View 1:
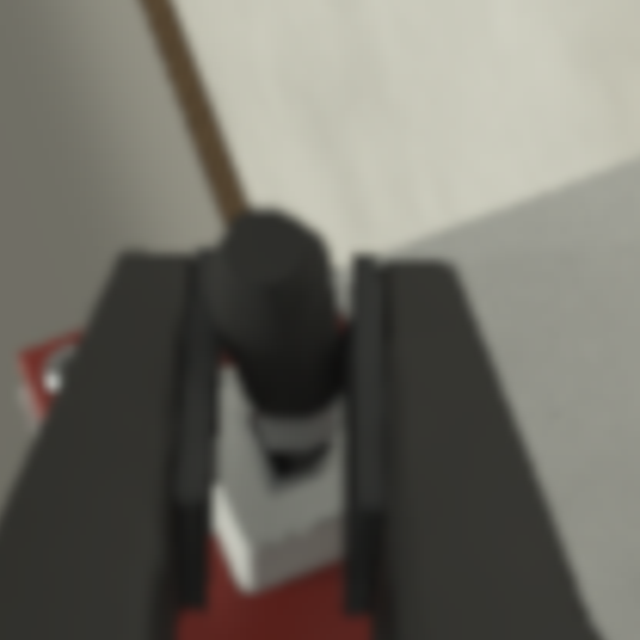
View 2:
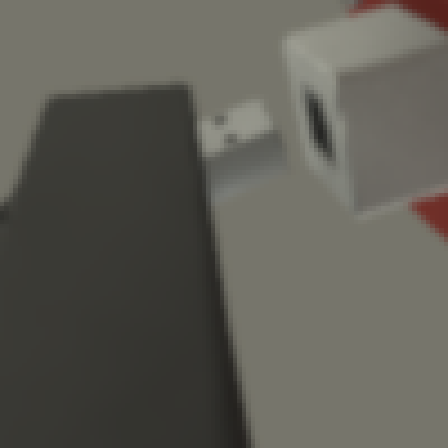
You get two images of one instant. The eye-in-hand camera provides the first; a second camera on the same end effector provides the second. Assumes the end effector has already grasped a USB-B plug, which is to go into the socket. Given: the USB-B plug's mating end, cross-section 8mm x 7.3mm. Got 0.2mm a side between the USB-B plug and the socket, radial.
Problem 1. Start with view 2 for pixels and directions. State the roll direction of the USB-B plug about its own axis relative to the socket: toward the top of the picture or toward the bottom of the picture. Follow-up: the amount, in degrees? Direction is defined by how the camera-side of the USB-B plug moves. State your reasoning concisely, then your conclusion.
Across its tip, its midline runs from (260, 111) to (285, 152)
Matched to the socket, that would run from (263, 122) to (282, 141)
So it's rolled about 25° toward the bottom of the picture
Answer: 25° down
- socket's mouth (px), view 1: (293, 436)
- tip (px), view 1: (302, 411)
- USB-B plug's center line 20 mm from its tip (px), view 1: (284, 337)
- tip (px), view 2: (272, 131)
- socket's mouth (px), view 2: (318, 124)
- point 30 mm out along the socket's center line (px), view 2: (89, 193)
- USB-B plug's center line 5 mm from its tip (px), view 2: (236, 147)
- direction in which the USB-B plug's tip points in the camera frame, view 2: [0.92, -0.39, -0.02]
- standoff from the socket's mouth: 6.0 mm
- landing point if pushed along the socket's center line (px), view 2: (317, 118)
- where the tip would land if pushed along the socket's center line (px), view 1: (300, 433)
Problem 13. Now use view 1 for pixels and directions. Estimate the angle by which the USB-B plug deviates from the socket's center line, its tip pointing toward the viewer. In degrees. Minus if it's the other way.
-3
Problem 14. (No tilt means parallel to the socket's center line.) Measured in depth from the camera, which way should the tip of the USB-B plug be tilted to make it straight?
Toward the camera
